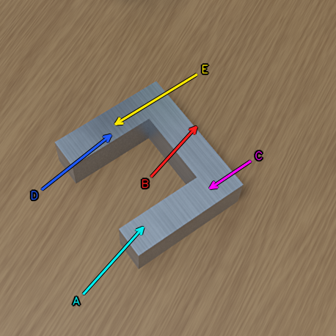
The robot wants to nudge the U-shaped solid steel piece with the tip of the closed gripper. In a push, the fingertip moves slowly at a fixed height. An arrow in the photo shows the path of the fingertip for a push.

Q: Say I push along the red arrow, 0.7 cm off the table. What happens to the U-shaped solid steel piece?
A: It slides along with almost no turn.
